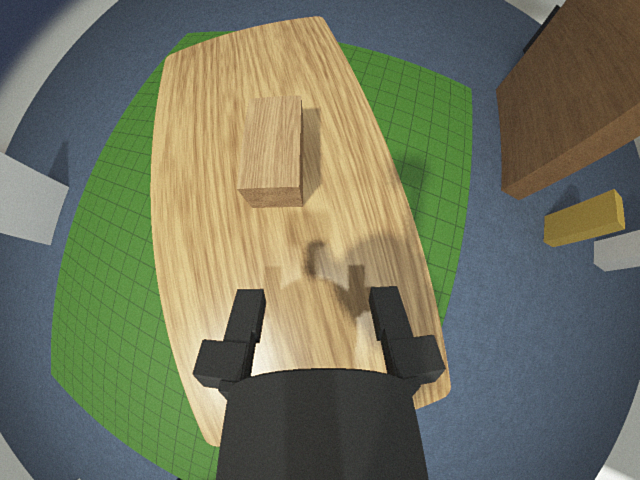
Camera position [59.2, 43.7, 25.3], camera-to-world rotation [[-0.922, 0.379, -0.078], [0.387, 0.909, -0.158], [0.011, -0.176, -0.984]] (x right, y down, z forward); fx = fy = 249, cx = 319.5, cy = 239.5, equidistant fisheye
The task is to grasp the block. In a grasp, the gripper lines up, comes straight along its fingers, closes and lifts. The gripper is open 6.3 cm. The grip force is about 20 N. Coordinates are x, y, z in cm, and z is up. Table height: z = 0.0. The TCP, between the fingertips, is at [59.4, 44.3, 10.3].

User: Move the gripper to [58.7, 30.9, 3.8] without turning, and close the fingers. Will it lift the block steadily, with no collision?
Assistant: Yes
